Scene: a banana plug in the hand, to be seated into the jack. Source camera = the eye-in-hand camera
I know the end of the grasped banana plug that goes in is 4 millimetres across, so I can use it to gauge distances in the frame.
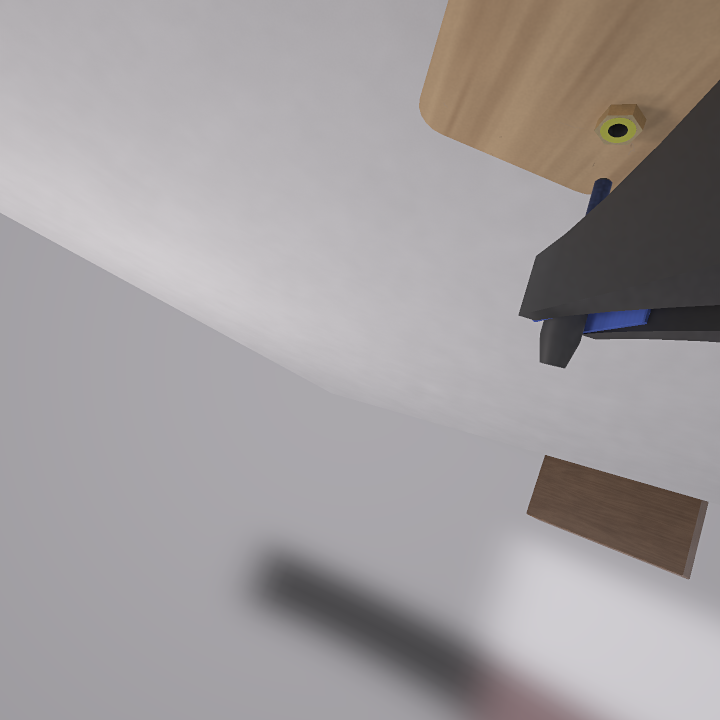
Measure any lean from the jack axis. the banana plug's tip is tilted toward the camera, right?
yes
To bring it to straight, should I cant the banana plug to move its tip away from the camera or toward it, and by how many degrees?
Tip away from the camera, 17°
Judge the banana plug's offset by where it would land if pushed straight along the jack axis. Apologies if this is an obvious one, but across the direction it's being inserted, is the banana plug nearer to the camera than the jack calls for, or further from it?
further
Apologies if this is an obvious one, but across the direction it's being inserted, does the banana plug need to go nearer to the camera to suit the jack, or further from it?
nearer
